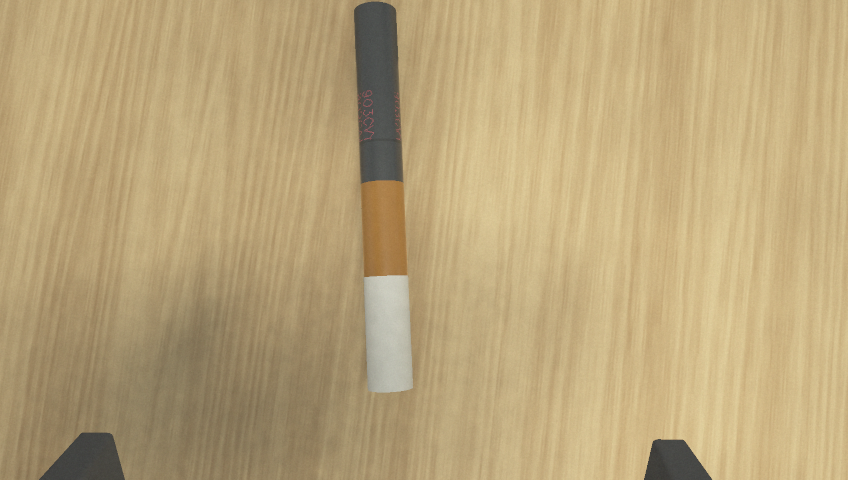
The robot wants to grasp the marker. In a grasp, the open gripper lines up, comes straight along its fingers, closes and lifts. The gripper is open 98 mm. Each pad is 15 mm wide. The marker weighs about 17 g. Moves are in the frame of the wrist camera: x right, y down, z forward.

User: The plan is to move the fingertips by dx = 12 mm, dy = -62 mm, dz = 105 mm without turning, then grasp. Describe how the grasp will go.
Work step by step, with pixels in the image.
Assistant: Open fingertips: (300, 182) and (570, 186)
Their height above the table: 11 mm
Way in: clear.
The fingers overlap it by 10 mm from their tips.
Width at the pads: 15 mm
Once gripped, the pads press on it head-on.
Weight: about 17 g
Center of mass: (382, 195)
The pads can hold that.
Answer: It's held firmly, and lifts cleanly.

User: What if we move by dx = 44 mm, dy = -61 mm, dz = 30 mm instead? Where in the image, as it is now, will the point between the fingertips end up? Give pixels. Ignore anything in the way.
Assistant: (577, 160)
